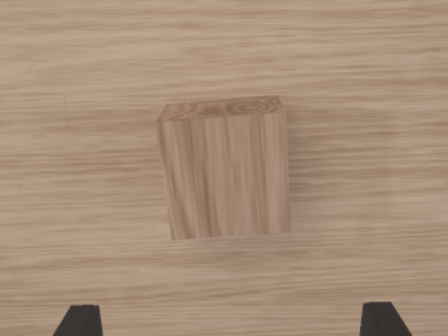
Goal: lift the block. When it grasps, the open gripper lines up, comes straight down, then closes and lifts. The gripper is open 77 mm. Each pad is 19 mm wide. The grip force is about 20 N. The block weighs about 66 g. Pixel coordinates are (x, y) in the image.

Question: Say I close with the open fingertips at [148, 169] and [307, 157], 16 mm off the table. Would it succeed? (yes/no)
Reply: yes
